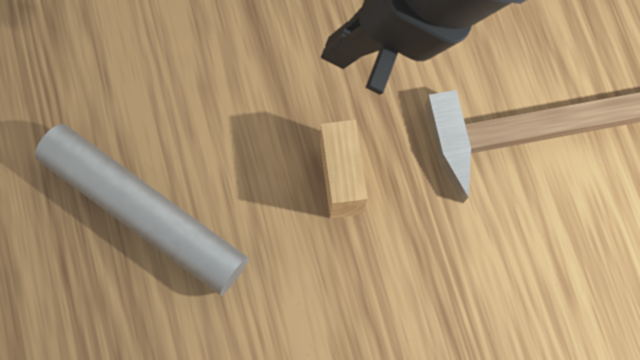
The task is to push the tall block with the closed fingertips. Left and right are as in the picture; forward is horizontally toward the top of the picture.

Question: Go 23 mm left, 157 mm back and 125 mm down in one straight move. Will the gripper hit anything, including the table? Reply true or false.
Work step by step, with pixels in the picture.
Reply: Path of the gripper's tip: [336, 52] to [303, 297]
Height above the table: 163 mm to 39 mm
Nothing is in the way.
Answer: false
